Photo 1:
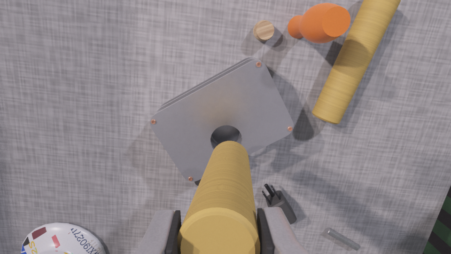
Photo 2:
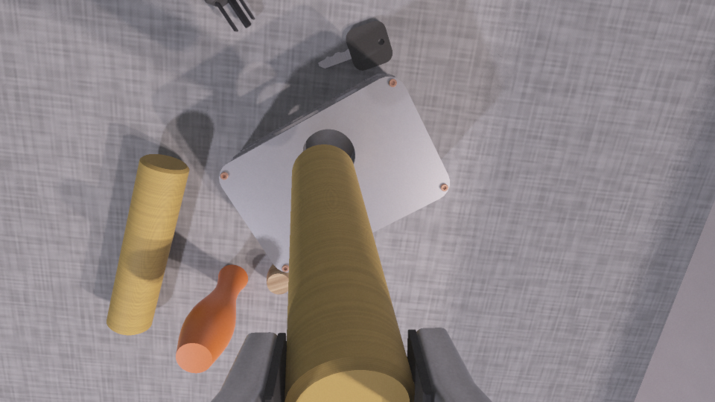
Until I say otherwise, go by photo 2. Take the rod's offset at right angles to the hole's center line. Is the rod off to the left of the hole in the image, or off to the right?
It's off to the left.
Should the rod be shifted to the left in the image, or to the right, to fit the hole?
It should be shifted to the right.
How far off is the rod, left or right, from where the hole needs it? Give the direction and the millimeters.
1.5 mm left
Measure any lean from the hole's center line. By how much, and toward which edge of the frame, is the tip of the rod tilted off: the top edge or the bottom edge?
10° toward the top edge
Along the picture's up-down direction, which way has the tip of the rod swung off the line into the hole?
Upward
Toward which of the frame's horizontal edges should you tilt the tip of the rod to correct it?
Toward the bottom edge
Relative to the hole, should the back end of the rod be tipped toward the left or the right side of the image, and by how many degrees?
Toward the left side, 5 degrees
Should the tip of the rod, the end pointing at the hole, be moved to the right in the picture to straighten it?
Yes
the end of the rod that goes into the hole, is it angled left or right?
left
